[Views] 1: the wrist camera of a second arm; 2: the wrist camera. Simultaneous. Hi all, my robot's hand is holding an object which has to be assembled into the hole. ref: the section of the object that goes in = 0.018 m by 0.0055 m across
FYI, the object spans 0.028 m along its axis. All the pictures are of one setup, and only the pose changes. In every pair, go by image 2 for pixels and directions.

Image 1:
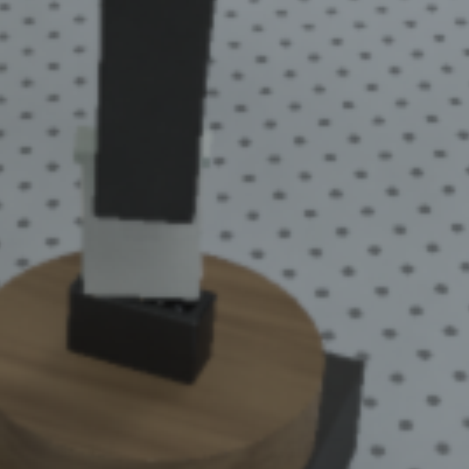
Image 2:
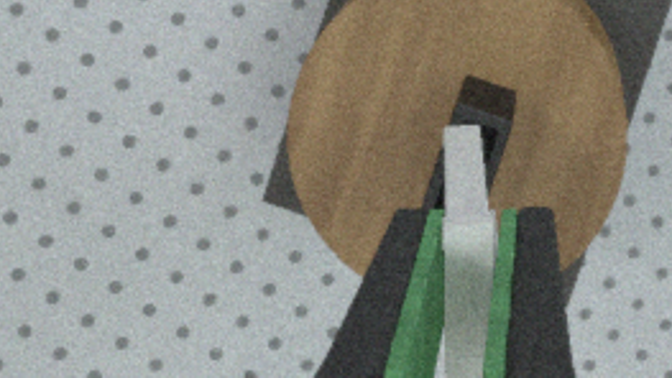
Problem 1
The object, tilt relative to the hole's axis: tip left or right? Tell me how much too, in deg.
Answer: left, 8°
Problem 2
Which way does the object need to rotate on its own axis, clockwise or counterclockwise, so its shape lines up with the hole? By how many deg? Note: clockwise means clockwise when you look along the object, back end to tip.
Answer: clockwise, 19°
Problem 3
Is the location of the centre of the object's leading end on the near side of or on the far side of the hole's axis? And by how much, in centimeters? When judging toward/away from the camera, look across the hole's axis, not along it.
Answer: 0.00 cm
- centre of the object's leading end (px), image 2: (462, 182)
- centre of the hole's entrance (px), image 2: (462, 179)

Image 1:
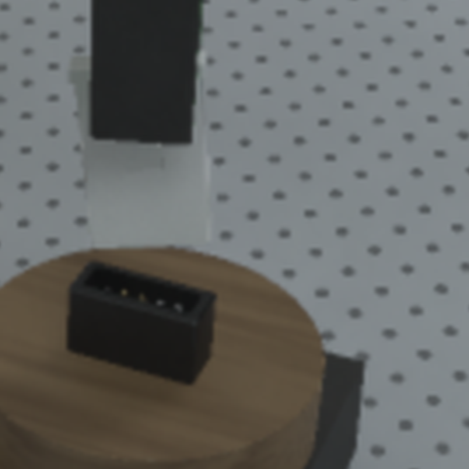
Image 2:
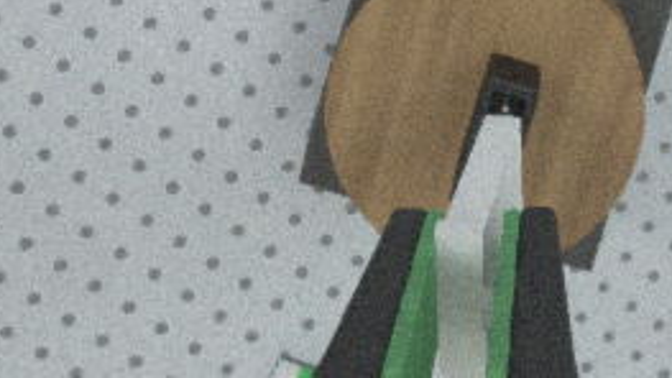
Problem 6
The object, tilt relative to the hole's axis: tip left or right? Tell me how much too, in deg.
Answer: right, 7°
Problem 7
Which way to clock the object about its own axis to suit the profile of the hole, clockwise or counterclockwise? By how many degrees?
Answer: clockwise, 18°
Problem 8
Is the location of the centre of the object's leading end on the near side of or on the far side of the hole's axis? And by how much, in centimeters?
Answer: near side, 0.15 cm
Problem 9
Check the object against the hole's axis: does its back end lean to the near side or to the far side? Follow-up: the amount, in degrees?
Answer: far side, 8°
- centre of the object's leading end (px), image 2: (504, 170)
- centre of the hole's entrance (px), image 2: (494, 147)
